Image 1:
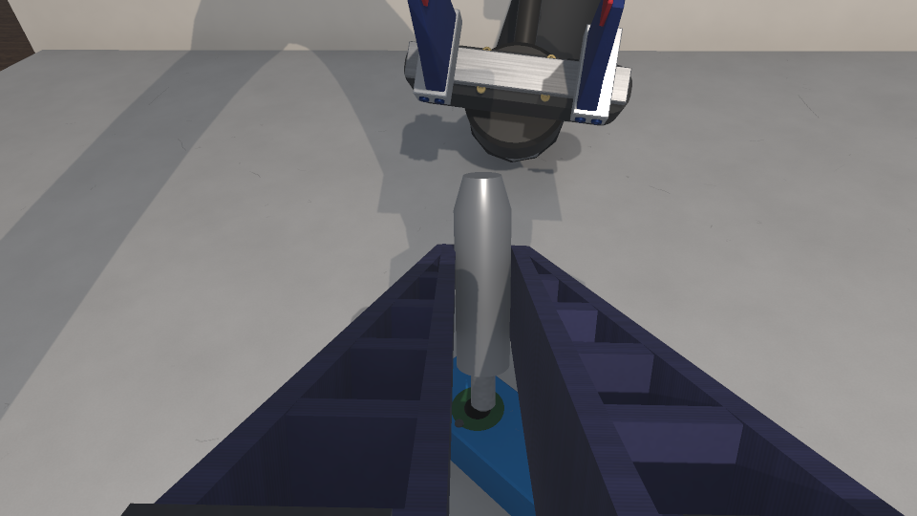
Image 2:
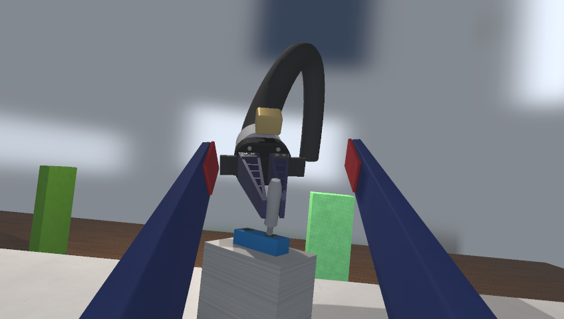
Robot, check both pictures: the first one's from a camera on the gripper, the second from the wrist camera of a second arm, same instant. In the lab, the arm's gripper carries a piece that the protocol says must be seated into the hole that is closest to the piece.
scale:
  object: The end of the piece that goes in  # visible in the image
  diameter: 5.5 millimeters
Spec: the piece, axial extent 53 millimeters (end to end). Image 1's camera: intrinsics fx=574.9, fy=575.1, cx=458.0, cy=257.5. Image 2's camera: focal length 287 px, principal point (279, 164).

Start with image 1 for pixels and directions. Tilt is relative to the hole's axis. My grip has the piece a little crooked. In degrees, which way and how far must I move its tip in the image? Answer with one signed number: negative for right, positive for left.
-2.3°
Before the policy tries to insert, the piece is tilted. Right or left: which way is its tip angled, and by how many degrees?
Left, 2.3 degrees
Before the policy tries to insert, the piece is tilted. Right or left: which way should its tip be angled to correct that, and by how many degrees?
Right, 2.3 degrees
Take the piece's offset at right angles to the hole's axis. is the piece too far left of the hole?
no
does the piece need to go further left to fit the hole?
yes
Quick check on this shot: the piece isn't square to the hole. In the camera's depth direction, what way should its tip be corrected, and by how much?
Away from the camera, 21.2°
